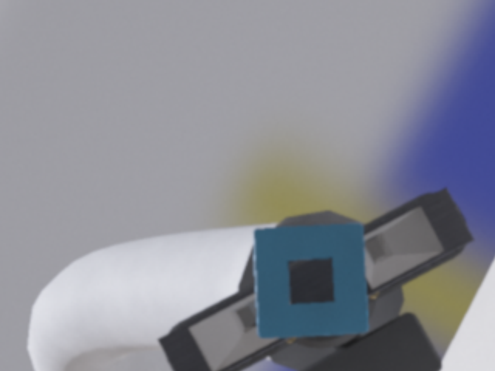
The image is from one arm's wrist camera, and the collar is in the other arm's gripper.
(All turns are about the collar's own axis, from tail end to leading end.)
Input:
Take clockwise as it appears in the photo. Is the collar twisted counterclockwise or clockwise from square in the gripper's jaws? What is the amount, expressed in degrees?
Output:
Clockwise, 25 degrees

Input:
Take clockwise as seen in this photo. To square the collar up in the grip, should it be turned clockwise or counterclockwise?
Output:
Counterclockwise
